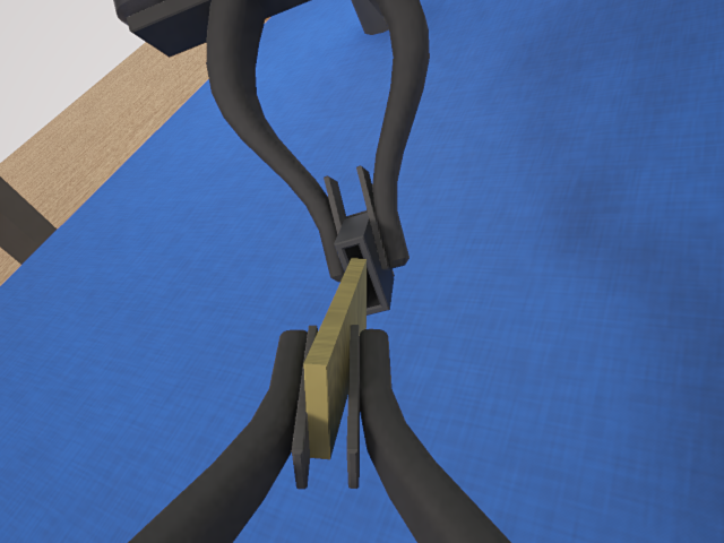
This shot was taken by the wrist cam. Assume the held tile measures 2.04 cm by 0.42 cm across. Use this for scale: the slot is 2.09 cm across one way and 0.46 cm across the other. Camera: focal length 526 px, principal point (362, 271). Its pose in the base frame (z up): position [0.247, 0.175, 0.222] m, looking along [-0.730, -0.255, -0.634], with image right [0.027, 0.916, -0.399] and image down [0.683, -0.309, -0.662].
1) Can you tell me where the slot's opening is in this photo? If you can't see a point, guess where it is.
(362, 278)

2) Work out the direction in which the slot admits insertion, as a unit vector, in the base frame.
[-0.94, 0.00, -0.34]

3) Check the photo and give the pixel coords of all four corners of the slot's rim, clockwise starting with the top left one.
(343, 249), (358, 245), (380, 305), (366, 309)

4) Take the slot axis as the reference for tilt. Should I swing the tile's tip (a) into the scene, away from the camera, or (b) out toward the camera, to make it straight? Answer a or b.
b

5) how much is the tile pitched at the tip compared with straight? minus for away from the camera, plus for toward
-3°

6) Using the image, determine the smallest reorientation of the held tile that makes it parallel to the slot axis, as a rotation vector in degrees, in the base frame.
[0, 4, 0]

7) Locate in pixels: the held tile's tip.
(359, 293)

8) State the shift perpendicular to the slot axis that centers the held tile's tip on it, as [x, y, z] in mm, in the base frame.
[0.5, -1.3, -1.4]

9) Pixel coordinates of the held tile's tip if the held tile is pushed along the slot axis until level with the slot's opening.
(364, 272)

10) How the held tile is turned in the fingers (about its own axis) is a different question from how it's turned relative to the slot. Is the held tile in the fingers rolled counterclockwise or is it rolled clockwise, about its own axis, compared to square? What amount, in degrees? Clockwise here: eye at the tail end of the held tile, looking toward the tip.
0°

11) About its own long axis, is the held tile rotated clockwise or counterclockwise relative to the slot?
clockwise

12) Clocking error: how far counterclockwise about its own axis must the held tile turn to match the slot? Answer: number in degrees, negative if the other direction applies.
18

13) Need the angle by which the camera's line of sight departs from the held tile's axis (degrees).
25°

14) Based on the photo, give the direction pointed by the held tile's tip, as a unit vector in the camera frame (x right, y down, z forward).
[0.13, -0.36, 0.93]

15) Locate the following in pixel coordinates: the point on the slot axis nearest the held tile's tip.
(357, 298)

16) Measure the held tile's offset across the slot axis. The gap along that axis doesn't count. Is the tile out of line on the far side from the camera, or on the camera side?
On the camera side, 1.9 mm.

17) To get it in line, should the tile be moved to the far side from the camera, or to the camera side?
To the far side from the camera, 1.9 mm.

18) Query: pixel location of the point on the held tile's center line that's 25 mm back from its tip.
(344, 335)

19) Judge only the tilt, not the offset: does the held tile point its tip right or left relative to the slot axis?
right

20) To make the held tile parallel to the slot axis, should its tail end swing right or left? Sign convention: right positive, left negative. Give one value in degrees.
2

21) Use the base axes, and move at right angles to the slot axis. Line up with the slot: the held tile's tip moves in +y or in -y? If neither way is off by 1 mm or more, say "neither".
-y

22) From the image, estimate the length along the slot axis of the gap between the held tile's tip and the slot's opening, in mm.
13.5 mm

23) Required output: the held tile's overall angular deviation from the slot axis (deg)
4°
